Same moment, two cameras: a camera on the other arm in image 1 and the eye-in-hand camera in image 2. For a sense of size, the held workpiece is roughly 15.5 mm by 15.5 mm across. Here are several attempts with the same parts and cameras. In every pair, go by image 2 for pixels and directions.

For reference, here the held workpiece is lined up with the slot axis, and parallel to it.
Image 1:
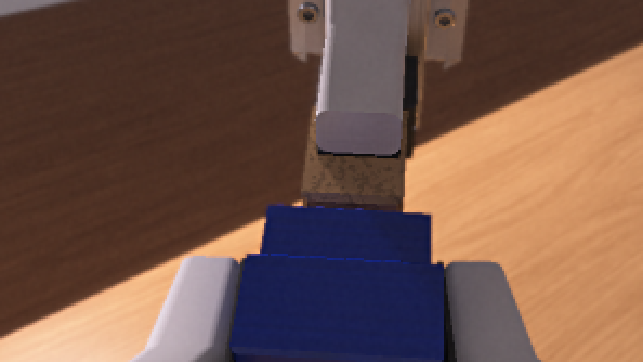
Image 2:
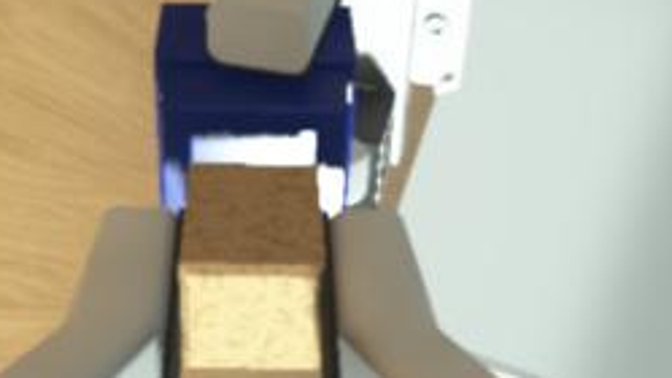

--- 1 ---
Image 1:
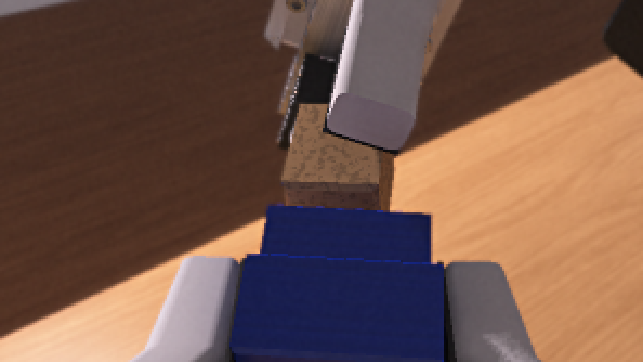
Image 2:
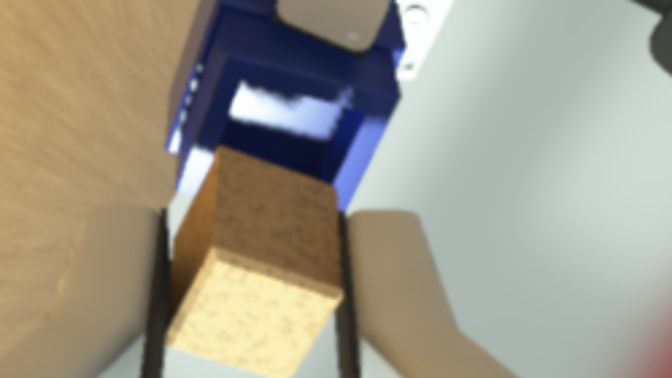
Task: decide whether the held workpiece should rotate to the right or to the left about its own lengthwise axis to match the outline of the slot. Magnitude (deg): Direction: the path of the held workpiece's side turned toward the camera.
Left, 5.5°
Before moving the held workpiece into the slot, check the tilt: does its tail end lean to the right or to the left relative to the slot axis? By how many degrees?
Left, 1.0°
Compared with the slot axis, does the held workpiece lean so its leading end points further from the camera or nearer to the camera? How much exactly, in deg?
Further, 3.9°
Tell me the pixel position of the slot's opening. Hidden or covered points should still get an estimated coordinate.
(284, 147)
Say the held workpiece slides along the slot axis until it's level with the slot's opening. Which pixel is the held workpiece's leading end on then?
(252, 160)
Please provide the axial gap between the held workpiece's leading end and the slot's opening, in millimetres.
9.7 mm

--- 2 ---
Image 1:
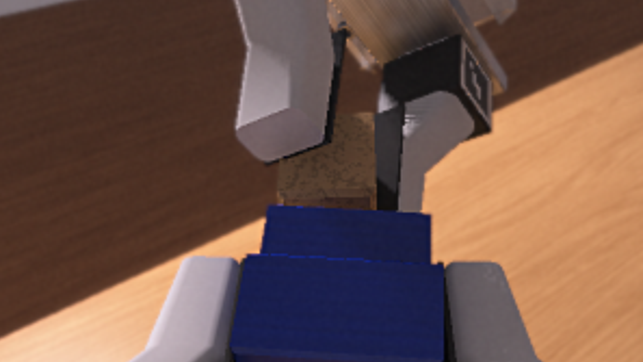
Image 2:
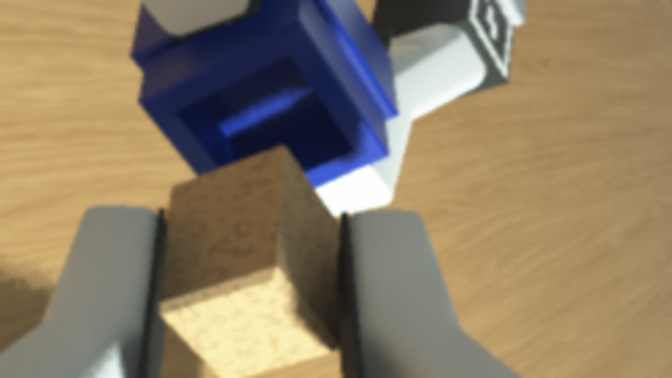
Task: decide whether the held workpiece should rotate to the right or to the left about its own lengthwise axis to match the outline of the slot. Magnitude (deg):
Left, 2.3°
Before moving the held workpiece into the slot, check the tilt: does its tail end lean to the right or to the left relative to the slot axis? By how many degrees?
Left, 2.3°
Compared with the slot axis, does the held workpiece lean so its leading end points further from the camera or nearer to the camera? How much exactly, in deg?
Nearer, 6.4°
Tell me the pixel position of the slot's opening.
(265, 131)
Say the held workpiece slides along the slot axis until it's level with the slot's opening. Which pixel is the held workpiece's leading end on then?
(260, 163)
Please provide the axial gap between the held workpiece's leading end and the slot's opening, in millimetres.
7.8 mm

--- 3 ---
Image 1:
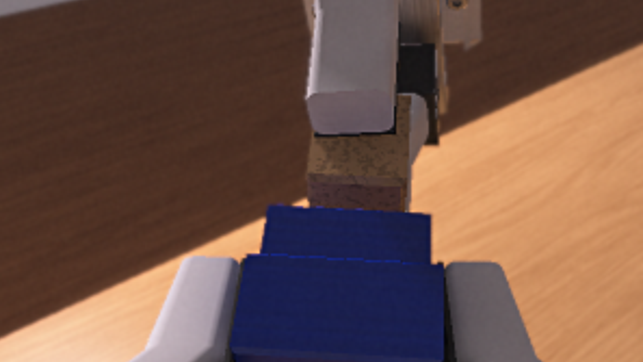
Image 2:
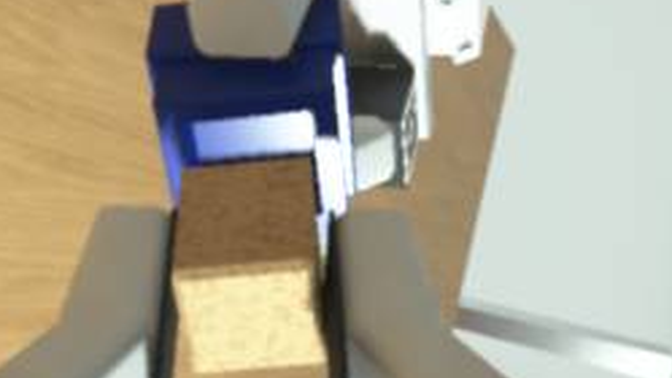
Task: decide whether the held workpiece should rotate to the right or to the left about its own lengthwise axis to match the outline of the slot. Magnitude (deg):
0.0°
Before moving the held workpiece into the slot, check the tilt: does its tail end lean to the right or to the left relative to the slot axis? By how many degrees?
Left, 0.2°
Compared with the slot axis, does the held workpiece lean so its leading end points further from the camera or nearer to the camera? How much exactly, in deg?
Further, 0.1°
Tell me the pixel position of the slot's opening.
(255, 171)
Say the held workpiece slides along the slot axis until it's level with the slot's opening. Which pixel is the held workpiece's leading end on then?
(254, 168)
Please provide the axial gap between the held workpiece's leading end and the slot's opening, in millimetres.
8.7 mm

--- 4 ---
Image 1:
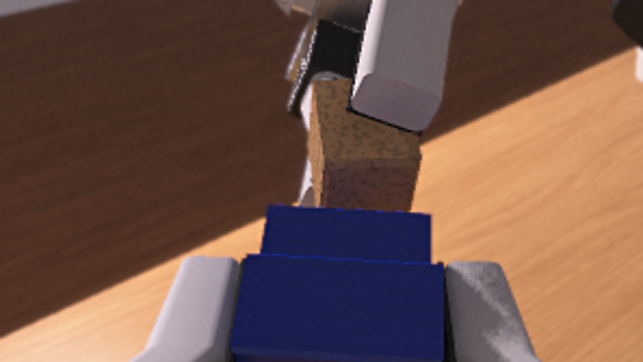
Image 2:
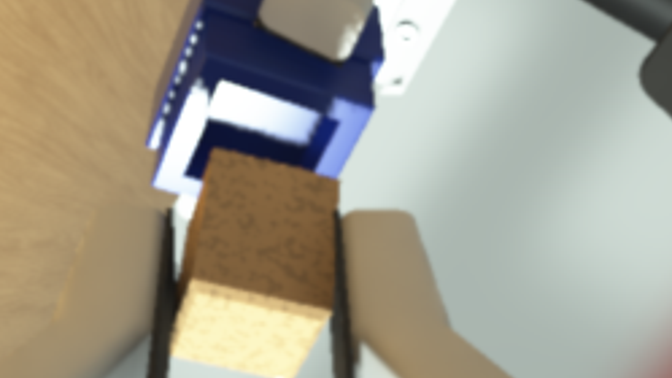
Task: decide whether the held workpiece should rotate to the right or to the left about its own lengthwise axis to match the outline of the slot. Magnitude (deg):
Right, 5.1°
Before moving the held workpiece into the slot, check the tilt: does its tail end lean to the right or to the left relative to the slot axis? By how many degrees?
Left, 3.8°
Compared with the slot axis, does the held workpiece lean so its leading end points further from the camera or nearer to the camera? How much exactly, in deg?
Nearer, 10.4°
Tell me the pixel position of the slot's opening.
(259, 149)
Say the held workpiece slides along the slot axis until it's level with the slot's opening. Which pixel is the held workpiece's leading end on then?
(264, 136)
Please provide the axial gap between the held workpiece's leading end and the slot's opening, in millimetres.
12.4 mm

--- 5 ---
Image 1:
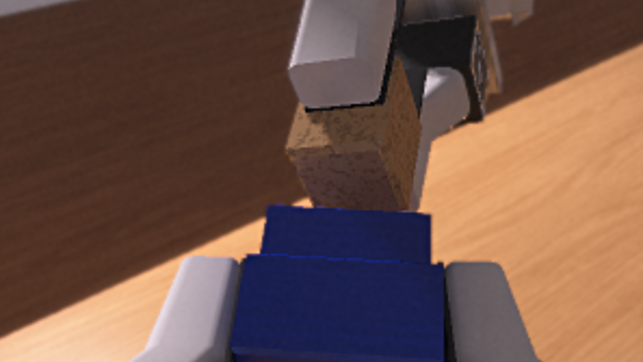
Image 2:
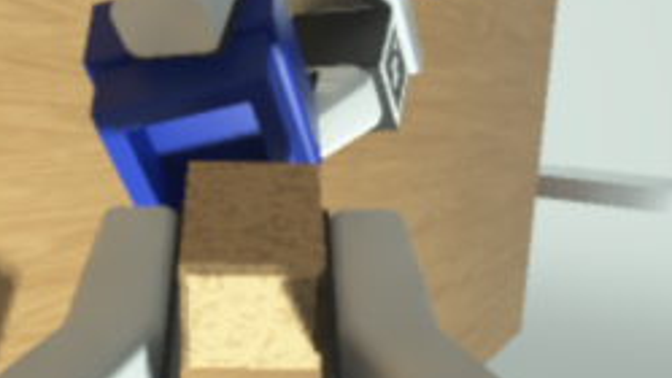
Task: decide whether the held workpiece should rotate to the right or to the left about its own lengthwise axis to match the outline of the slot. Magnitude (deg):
Left, 16.7°
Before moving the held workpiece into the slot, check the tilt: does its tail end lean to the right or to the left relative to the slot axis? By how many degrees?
Left, 1.4°
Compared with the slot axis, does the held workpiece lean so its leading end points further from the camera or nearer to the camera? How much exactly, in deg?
Further, 5.3°
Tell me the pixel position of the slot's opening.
(205, 165)
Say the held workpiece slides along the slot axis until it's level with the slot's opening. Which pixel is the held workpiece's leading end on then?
(252, 161)
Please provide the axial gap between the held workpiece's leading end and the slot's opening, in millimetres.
9.2 mm
